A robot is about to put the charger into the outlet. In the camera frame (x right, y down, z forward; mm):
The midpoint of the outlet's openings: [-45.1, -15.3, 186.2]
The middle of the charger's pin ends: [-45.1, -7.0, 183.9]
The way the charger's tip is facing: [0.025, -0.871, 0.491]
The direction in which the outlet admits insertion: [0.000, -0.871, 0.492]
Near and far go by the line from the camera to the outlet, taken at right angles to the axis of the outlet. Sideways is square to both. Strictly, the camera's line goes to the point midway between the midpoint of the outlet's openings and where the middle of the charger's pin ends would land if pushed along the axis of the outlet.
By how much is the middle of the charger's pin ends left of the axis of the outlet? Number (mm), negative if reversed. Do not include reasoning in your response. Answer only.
-0.6
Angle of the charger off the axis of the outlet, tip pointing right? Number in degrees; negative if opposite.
1.3
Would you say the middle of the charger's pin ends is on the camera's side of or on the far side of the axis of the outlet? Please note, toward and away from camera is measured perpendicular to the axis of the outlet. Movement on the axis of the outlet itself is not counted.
far side
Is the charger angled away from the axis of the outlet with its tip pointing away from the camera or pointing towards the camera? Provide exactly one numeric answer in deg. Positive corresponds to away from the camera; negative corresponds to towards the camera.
-0.4
